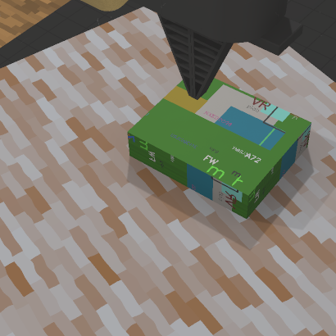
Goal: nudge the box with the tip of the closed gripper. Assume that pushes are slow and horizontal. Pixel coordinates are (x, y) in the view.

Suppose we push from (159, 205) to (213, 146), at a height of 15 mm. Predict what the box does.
It slides along with almost no turn.
